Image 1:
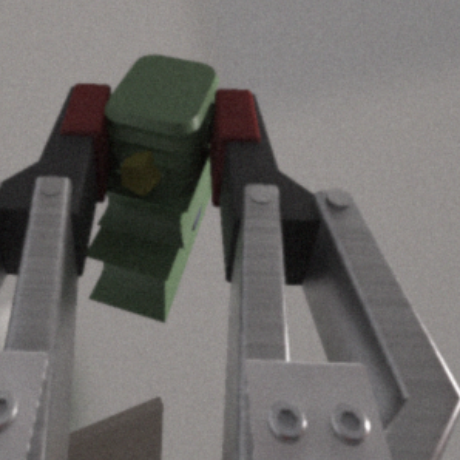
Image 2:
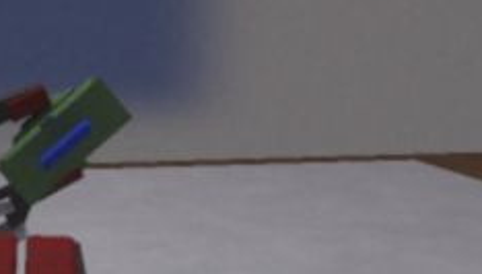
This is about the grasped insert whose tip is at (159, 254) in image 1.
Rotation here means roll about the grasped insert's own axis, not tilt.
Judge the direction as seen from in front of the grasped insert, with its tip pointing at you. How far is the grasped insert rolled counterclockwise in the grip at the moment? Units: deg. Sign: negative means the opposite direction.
17

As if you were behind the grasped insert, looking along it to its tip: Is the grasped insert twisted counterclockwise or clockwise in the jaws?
clockwise

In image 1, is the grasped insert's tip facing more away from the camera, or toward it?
away

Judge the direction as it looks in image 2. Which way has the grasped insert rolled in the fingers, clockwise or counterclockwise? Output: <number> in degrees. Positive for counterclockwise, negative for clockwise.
17

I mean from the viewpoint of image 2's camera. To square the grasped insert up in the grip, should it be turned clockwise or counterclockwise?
clockwise
